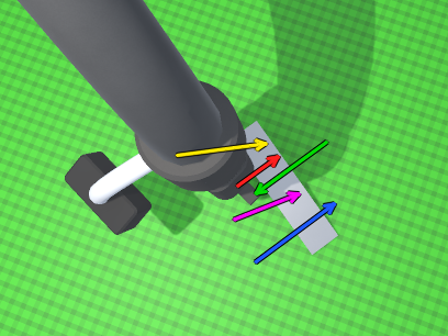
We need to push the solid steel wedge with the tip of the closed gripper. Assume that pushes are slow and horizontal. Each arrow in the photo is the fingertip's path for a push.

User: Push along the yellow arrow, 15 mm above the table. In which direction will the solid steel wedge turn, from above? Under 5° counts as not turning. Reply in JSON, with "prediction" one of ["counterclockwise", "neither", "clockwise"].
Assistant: {"prediction": "clockwise"}
